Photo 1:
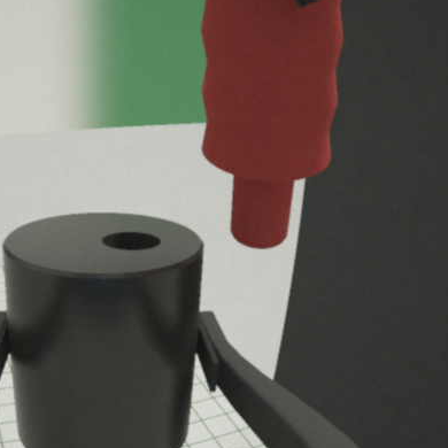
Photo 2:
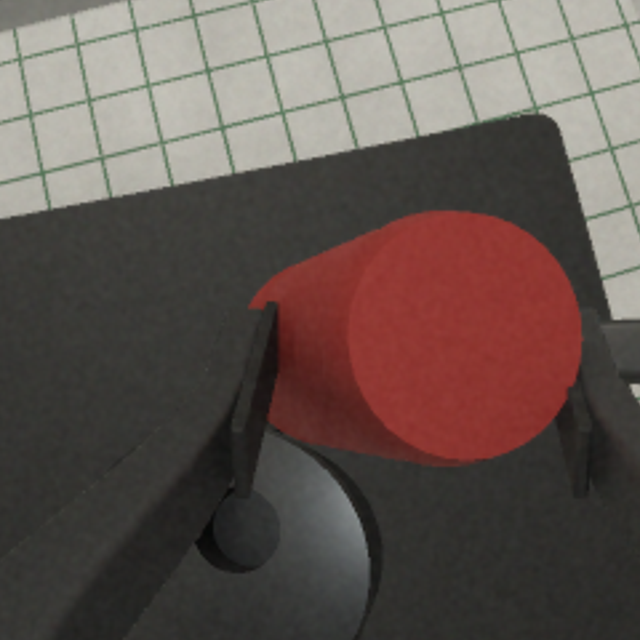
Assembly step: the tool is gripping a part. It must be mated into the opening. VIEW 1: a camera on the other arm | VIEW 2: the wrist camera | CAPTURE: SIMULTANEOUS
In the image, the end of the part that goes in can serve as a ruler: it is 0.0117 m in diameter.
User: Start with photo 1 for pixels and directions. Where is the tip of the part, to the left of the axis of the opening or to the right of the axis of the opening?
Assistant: right
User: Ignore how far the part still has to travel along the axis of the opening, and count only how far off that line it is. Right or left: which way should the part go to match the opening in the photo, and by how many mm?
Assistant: Left, 26.1 mm
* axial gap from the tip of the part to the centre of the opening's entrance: 4.4 mm
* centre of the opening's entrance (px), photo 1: [131, 240]
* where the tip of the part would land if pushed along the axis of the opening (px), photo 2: [301, 358]
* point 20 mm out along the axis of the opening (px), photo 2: [214, 533]
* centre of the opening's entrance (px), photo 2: [236, 529]
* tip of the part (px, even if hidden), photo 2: [299, 355]
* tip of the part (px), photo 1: [258, 232]
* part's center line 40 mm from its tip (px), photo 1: [271, 32]
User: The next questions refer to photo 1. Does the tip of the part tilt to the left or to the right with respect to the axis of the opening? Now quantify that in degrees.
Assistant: right, 1°
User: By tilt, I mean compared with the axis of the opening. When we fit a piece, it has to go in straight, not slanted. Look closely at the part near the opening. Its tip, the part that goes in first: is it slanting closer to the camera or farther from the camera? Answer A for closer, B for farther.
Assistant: B
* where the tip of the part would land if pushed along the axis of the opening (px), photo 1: [256, 253]
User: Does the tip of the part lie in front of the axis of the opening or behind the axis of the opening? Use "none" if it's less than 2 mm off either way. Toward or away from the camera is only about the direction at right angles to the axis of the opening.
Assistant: in front
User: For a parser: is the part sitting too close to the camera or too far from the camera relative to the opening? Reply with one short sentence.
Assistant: It is too close to the camera.
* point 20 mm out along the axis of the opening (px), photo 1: [132, 146]
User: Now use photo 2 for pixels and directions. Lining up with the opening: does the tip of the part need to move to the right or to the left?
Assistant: left
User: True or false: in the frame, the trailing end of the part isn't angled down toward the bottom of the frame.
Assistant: False
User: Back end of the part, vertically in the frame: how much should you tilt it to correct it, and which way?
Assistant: 5°, up
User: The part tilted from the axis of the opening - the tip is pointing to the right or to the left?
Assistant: left
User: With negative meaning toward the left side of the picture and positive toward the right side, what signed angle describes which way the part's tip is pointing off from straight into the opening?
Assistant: -18°
